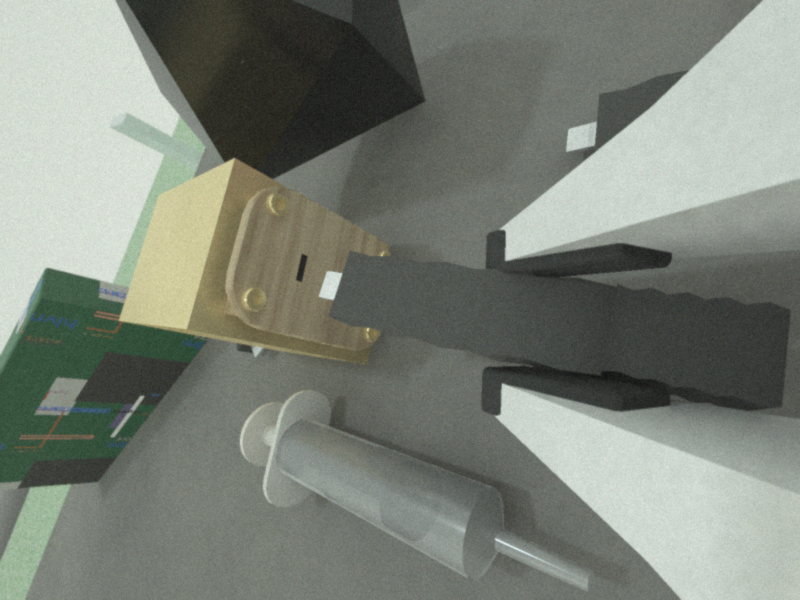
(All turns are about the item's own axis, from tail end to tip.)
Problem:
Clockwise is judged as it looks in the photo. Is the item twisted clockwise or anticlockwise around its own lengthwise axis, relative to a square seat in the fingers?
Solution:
clockwise
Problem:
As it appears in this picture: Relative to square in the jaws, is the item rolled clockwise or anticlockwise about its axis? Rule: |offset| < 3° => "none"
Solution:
clockwise
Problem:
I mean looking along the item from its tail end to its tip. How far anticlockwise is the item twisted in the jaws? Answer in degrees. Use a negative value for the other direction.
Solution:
-14
